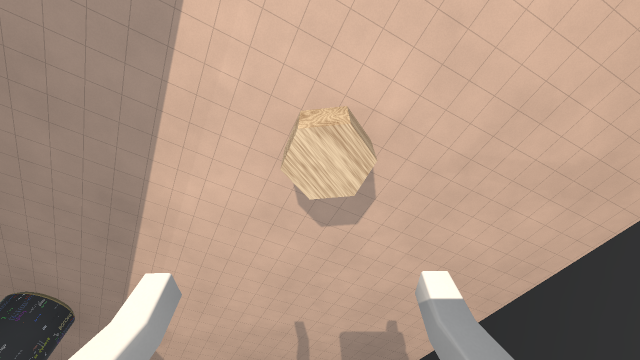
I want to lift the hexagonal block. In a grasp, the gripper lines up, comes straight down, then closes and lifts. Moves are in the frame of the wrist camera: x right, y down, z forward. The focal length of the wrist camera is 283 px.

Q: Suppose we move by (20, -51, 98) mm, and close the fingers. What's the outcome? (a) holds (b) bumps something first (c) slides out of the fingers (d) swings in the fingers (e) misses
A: a
